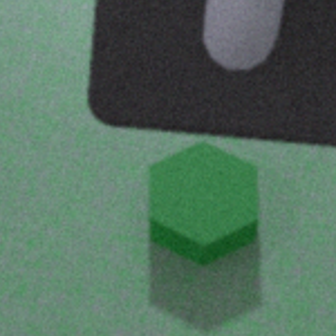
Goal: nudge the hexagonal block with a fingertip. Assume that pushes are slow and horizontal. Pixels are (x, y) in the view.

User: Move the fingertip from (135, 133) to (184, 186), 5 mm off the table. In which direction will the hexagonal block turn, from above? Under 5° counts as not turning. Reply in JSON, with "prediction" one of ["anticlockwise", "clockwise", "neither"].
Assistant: {"prediction": "neither"}
